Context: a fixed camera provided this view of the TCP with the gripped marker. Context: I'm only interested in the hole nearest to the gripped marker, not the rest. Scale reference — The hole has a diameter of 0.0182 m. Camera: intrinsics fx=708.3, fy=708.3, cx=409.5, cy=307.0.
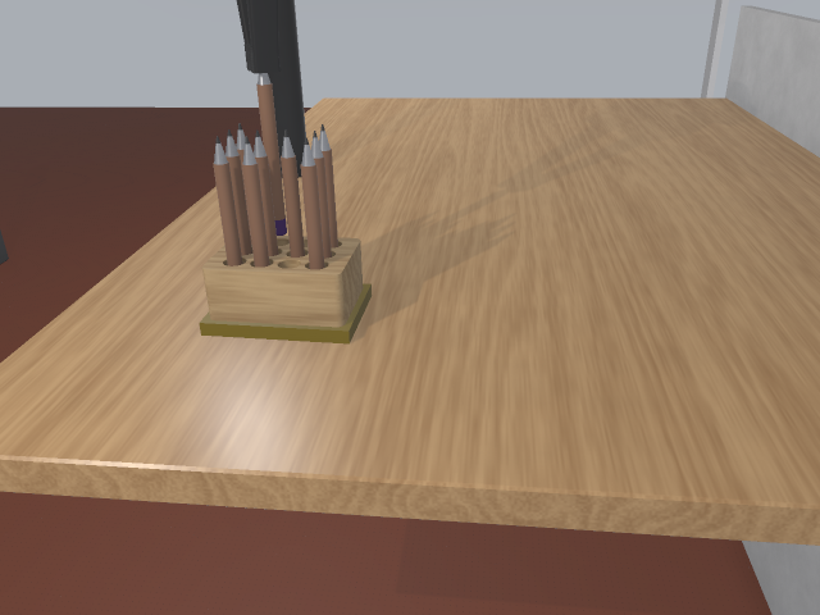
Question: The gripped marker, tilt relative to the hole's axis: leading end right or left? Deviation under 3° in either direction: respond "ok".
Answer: ok

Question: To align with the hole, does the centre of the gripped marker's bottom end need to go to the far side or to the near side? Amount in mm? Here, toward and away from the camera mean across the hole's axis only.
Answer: Can't tell exactly from this view: probably between 3.0 mm to the near side and 11.0 mm to the far side. I'd look again from closer, or from another side.

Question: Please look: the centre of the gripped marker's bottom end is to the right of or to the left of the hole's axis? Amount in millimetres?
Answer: Right, 1.3 mm

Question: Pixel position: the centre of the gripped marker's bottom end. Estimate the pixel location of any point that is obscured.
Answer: (280, 234)

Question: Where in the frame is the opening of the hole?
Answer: (279, 242)

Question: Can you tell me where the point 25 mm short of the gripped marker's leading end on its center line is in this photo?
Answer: (277, 205)

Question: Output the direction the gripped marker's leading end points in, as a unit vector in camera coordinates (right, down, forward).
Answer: [0.02, 0.90, 0.45]

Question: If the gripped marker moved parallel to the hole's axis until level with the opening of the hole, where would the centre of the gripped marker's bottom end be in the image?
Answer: (281, 241)
